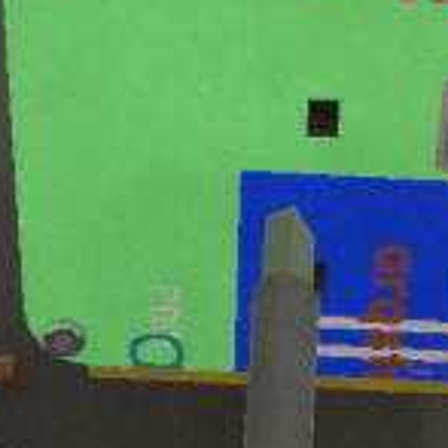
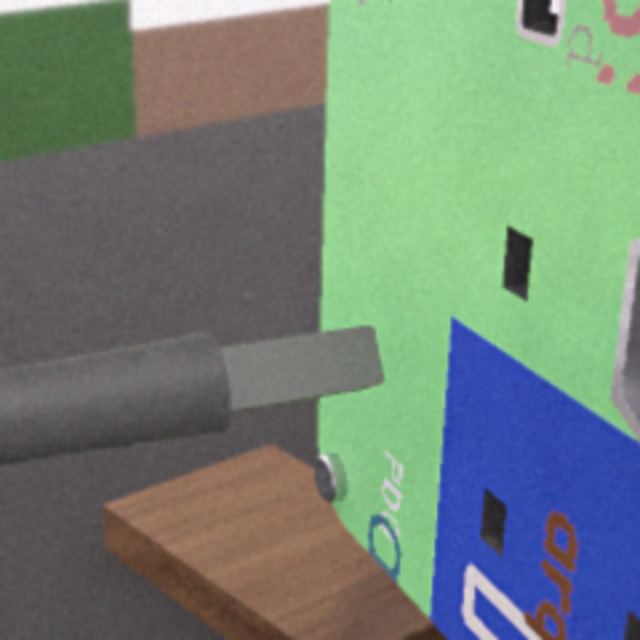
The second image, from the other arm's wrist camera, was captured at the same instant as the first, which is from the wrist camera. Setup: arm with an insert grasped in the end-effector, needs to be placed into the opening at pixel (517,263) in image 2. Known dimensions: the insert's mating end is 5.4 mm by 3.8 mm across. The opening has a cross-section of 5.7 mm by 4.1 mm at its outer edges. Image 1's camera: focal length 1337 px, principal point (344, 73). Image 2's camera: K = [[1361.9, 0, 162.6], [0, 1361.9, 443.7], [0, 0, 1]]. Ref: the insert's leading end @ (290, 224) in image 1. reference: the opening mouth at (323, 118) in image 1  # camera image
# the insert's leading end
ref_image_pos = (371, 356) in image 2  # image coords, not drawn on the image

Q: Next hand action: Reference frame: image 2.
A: Roll the insert 29.3° clockwise, as seen from its back end. Move the insert 6 mm up in the image and 6 mm closer to the camera. Then slide it straight in.
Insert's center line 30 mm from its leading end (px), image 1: (281, 397)
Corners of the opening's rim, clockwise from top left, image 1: (308, 98), (340, 99), (337, 138), (305, 136)
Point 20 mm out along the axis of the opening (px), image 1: (321, 210)
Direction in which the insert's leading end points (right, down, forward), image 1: [0.00, -0.49, 0.87]
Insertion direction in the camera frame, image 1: [0.00, -0.49, 0.87]
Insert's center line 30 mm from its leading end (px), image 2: (44, 410)
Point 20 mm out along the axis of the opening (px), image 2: (304, 295)
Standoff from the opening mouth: 12 mm
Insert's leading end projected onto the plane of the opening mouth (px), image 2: (489, 337)
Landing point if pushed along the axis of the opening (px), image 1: (293, 170)
